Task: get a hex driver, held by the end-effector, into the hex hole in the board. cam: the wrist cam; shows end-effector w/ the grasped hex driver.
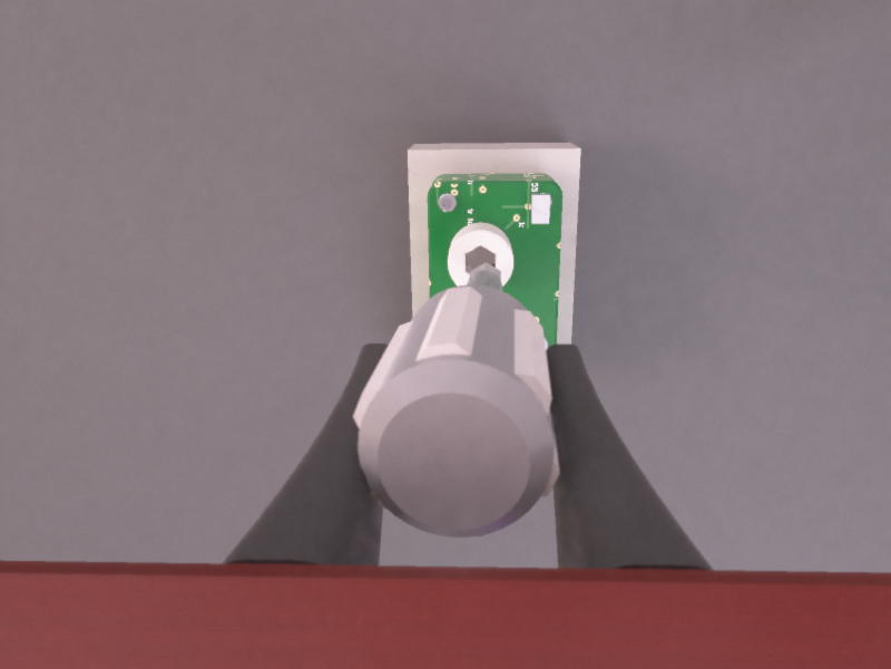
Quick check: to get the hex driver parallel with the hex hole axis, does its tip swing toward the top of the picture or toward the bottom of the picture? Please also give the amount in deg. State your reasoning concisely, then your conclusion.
Tip at (486, 278)
50 mm back along its center line: (475, 338)
If it were straight, that would be at (489, 346)
The difference has a component of 7.6 px toward the top of the picture
At about 5.05 px/mm, that's 7.6 / 5.05 = 1.5 mm
Its rear end leans asin(1.5 / 50) = 2° that way, so its tip points toward the bottom of the picture
=> up, 2°
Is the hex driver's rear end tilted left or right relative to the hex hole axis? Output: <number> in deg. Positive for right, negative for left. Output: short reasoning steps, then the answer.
Tip at (486, 278)
50 mm back along its center line: (475, 338)
If it were straight, that would be at (489, 346)
The difference has a component of 13.9 px left
At about 5.37 px/mm, that's 13.9 / 5.37 = 2.6 mm
Its rear end leans asin(2.6 / 50) = 3° that way, so its tip points right
=> -3
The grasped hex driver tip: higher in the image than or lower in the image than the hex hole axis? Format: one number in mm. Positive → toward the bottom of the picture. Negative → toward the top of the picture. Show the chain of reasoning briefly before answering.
Tip at (486, 278), hex hole at (480, 263)
Gap along the axis ≈ 6.3 mm
Pushed straight in, it lands at (485, 272)
Its miss has a component of 9.3 px toward the bottom of the picture
Scale that way ≈ 3.73 px/mm
Offset = 9.3 / 3.73 = 2.5 mm
=> 2.5
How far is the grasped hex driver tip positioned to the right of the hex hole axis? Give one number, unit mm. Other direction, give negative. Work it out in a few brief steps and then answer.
Tip at (486, 278), hex hole at (480, 263)
Gap along the axis ≈ 6.3 mm
Pushed straight in, it lands at (485, 272)
Its miss has a component of 5.4 px right
Scale that way ≈ 3.82 px/mm
Offset = 5.4 / 3.82 = 1.4 mm
=> 1.4
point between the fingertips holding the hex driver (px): (469, 359)
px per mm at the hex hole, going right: 3.8
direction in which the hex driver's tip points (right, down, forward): [0.09, -0.31, 0.95]
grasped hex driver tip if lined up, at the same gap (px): (480, 269)
